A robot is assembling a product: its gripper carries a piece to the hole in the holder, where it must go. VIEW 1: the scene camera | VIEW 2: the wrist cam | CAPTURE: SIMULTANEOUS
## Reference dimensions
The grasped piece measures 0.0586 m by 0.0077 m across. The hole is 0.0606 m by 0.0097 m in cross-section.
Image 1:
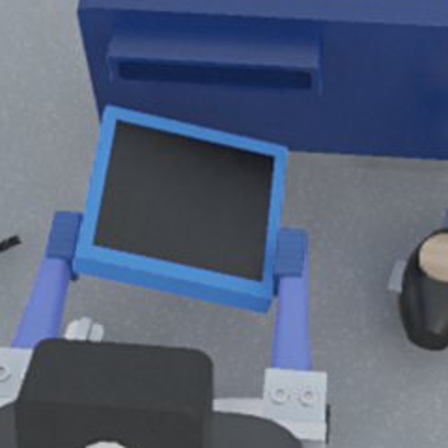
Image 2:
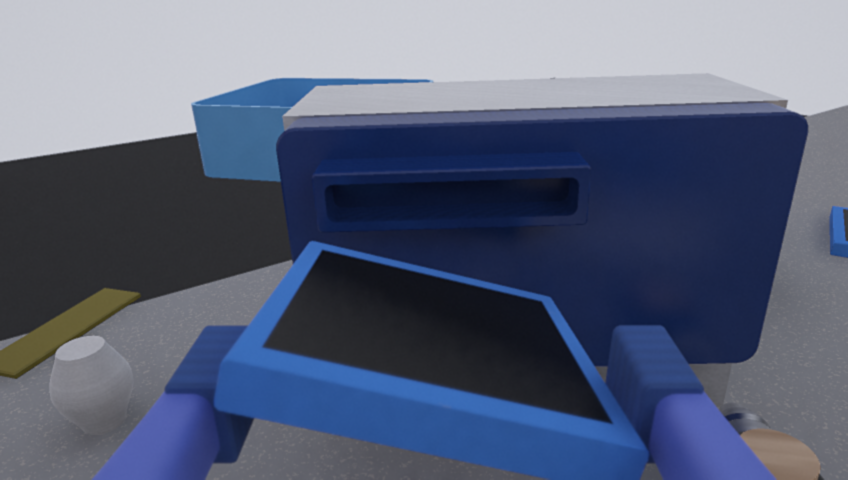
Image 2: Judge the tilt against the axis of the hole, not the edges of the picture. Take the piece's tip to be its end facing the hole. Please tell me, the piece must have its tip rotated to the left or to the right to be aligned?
To the right.
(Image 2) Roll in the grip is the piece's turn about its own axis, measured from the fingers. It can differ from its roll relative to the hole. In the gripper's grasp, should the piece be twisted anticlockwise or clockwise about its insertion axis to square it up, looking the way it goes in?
Anticlockwise
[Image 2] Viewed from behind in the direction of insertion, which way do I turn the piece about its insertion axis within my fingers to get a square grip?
Anticlockwise
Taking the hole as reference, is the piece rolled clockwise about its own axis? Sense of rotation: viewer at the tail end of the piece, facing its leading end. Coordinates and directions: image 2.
yes
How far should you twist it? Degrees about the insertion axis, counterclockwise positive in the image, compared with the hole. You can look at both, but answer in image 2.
+16.2
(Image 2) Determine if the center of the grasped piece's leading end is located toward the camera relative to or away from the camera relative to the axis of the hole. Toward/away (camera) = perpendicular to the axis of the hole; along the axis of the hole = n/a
away
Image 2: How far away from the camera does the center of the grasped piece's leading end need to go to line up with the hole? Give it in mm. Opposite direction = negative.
-16.8
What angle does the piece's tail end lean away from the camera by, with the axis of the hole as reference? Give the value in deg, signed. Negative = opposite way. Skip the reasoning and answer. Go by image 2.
-9.6
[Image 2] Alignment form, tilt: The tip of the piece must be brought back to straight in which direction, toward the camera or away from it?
The tip must be brought back 9.6° toward the camera.
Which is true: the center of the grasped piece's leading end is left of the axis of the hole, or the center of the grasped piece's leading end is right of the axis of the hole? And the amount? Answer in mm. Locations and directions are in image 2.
left, 5.8 mm
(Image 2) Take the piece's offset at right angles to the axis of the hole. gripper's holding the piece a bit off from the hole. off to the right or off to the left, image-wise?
to the left
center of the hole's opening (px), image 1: (214, 75)
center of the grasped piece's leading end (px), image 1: (195, 134)
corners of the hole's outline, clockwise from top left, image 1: (115, 61), (311, 71), (312, 90), (119, 79)
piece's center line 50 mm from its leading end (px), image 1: (177, 256)
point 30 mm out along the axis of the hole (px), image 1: (202, 156)
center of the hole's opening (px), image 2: (451, 200)
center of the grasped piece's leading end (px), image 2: (429, 284)
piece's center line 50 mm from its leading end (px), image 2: (434, 389)
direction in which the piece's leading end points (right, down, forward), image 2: [-0.02, -0.25, 0.97]
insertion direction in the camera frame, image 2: [0.00, -0.41, 0.91]
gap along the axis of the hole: 10.9 mm
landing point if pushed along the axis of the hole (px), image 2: (429, 264)
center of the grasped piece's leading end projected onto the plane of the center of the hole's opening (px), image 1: (199, 105)
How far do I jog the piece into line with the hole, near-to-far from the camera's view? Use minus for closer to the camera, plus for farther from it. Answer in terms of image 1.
-17.5 mm
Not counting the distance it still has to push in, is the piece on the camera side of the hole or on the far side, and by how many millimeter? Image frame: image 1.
On the far side, 17.5 mm.
